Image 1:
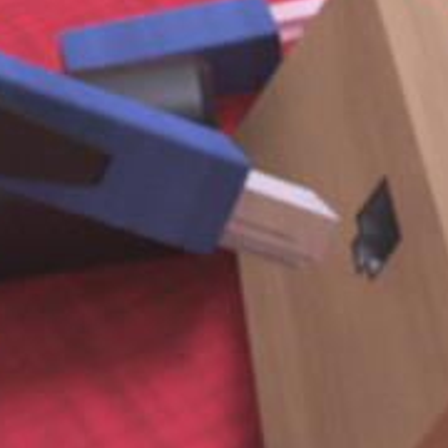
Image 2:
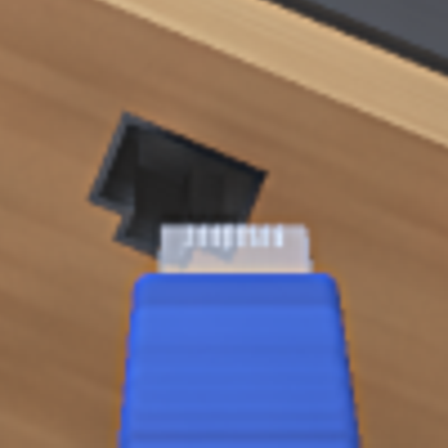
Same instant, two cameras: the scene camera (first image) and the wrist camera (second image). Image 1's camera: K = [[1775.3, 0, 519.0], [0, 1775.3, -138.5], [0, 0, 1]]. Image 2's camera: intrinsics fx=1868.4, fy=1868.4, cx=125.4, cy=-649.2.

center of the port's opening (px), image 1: (378, 227)
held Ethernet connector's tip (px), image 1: (316, 228)
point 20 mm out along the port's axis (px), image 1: (252, 185)
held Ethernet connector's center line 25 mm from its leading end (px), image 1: (149, 170)
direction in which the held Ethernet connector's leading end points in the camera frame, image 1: [0.81, 0.39, 0.44]
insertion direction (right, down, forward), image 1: [0.81, 0.37, 0.45]
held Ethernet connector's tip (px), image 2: (235, 266)
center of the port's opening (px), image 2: (177, 186)
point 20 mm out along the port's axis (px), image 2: (173, 300)
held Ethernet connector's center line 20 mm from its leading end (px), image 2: (238, 397)
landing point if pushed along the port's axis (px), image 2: (232, 207)
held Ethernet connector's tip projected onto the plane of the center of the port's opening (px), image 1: (385, 251)
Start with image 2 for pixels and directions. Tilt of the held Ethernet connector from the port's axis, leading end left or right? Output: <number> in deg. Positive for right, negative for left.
0
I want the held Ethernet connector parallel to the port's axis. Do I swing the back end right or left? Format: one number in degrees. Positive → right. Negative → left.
0
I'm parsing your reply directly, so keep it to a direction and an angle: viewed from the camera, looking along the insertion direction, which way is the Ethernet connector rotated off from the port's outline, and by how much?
counterclockwise 24°
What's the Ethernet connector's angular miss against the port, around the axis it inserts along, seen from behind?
24 degrees counterclockwise
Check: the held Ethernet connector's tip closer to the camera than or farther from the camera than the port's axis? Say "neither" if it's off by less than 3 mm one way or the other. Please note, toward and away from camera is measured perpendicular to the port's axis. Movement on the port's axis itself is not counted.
neither
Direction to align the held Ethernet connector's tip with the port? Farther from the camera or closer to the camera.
closer
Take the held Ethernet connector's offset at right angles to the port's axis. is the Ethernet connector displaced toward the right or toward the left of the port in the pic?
toward the right
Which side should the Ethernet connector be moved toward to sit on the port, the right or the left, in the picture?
left
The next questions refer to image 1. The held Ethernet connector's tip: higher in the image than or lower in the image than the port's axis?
lower
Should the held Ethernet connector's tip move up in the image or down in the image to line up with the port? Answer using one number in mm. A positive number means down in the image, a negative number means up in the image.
-2.7
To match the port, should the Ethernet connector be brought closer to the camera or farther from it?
Farther
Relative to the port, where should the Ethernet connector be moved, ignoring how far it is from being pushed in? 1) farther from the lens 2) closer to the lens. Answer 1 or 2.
1
